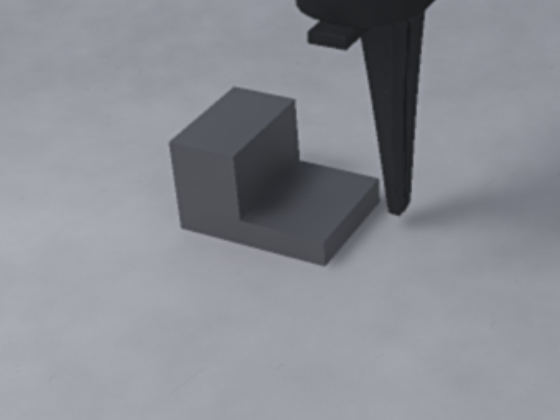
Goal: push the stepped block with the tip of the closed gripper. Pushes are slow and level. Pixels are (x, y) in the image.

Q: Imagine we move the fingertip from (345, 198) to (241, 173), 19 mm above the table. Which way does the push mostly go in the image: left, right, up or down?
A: left

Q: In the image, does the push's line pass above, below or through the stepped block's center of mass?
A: Through it

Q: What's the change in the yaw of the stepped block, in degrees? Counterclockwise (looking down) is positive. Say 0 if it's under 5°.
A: 0
